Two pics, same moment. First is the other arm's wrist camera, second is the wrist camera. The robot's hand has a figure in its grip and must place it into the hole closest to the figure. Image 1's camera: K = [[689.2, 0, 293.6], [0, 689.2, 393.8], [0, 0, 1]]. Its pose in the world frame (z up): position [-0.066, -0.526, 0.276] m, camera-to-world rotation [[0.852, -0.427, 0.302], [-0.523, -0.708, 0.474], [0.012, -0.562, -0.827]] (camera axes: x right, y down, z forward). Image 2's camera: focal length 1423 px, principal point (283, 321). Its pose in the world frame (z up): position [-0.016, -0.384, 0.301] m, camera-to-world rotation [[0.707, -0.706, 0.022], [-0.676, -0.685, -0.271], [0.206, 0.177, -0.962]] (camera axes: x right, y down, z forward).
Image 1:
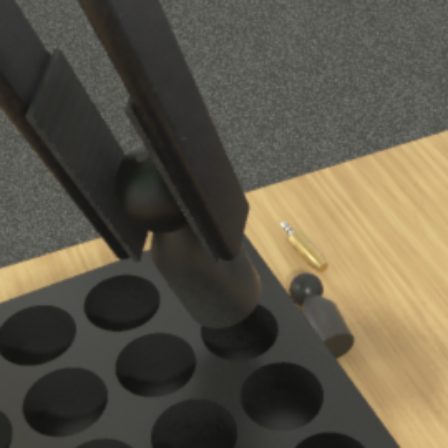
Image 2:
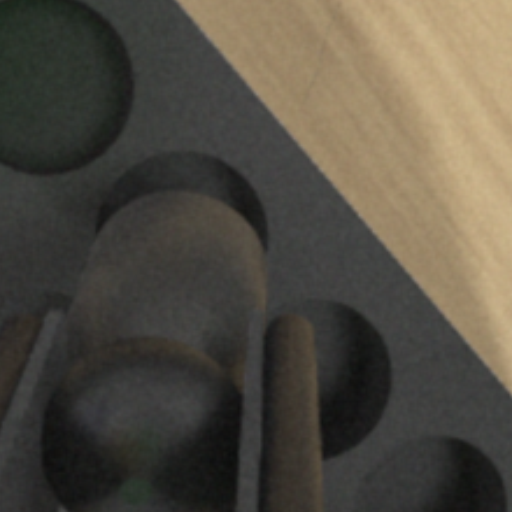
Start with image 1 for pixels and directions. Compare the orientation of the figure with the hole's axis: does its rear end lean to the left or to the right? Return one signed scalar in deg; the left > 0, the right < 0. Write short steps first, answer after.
Leading end at (224, 295)
30 mm back along its center line: (179, 220)
If it were straight, that would be at (214, 201)
The difference has a component of 35.8 px to the left
At about 4.62 px/mm, that's 35.8 / 4.62 = 7.7 mm
Its rear end leans asin(7.7 / 30) = 15° that way, so its leading end points to the right
Final answer: 15
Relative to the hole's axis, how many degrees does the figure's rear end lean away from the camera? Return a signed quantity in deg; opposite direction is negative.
-8
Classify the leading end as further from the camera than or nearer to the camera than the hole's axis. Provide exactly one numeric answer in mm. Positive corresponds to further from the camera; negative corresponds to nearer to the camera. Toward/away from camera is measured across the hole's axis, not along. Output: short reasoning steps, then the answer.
Leading end at (224, 295), hole at (239, 329)
Gap along the axis ≈ 15.7 mm
Pushed straight in, it lands at (228, 334)
Its miss has a component of 3.3 px nearer to the camera
Scale that way ≈ 2.82 px/mm
Offset = 3.3 / 2.82 = 1.2 mm
Final answer: -1.2
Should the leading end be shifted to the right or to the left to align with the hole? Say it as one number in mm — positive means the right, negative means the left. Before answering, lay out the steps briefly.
Leading end at (224, 295), hole at (239, 329)
Gap along the axis ≈ 15.7 mm
Pushed straight in, it lands at (228, 334)
Its miss has a component of 11.7 px to the left
Scale that way ≈ 3.66 px/mm
Offset = 11.7 / 3.66 = 3.2 mm
Final answer: 3.2
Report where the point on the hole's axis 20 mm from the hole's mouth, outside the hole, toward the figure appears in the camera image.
(235, 278)
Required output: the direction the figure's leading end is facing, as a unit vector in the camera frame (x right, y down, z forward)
[0.23, 0.41, 0.88]
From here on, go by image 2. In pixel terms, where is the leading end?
(178, 275)
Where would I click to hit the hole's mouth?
(182, 238)
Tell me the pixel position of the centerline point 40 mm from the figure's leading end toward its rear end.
(146, 438)
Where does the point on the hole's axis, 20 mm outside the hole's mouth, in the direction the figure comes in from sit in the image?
(207, 260)
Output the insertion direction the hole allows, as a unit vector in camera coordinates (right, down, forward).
[-0.21, -0.18, 0.96]
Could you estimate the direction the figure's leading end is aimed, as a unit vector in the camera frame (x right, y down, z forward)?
[0.00, -0.38, 0.93]
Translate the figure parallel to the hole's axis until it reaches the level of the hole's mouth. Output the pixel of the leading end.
(161, 256)
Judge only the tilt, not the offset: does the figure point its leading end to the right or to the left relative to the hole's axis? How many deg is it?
Right, 12°
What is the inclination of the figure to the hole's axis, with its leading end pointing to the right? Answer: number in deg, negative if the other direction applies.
12
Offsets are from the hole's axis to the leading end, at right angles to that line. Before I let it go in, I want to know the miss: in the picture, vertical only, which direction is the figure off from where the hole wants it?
Down
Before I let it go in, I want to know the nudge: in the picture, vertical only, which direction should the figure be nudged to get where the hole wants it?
Up
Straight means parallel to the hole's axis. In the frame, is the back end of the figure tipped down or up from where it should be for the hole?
down
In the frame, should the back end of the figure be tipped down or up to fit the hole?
up
